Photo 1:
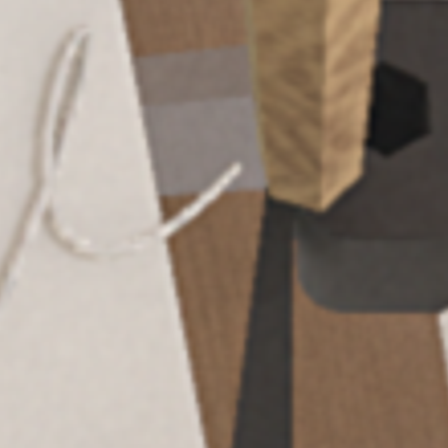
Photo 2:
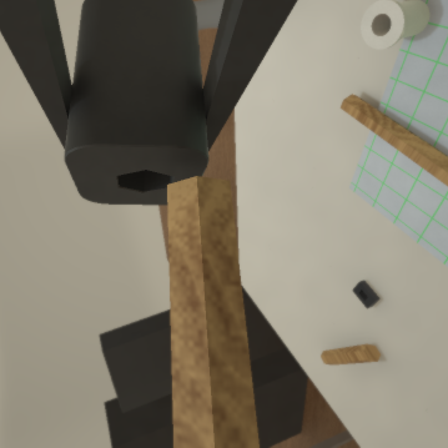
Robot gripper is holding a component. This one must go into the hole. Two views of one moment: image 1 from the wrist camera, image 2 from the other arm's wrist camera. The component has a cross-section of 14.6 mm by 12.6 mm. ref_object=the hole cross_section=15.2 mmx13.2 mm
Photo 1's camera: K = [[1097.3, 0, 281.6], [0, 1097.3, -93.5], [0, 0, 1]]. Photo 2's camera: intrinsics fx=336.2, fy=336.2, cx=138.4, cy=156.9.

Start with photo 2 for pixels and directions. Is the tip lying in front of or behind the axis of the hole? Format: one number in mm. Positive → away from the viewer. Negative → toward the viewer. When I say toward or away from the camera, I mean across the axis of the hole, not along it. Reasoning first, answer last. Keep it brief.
Photo 2: tip at (199, 188), hole at (145, 182)
Photo 1: tip at (308, 160), hole at (384, 106)
Let g be the gap along the axis, d the offset away from photo 2's camera, and s the offset to the right in photo 2
s ≈ 12.2 mm
In photo 2 it looks 1.3 mm out along the axis: 0.93 g + 0.36 d - 0.03 s = 1.3
In photo 1 it looks -8.9 mm out along the axis: 0.39 g + 0.88 d - 0.26 s = -8.9
Solving: g = 5.2 mm, d = -8.8 mm
Answer: -8.8

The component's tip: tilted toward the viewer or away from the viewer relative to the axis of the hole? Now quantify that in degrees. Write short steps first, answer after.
If it were straight, the component would be seen about 70° from end-on
It's seen about 70° from end-on
Its tail end leans 70 - 70 = 0°
Answer: 0 deg

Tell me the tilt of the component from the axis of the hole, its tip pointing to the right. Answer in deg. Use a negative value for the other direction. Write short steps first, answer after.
Tip at (199, 188)
30 mm back along its center line: (210, 350)
If it were straight, that would be at (210, 350)
The difference has a component of 0.0 px to the right
At about 5.81 px/mm, that's 0.0 / 5.81 = 0.0 mm
Its tail end leans asin(0.0 / 30) = 0° that way
Answer: 0

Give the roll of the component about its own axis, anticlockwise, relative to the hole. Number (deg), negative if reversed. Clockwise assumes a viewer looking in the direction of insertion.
+14
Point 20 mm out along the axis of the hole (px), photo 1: (393, 47)
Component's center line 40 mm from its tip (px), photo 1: (308, 30)
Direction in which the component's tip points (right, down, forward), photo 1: [0.02, 0.54, 0.84]
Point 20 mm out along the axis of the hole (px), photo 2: (144, 267)
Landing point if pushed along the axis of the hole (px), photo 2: (197, 166)
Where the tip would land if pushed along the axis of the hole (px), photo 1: (308, 172)
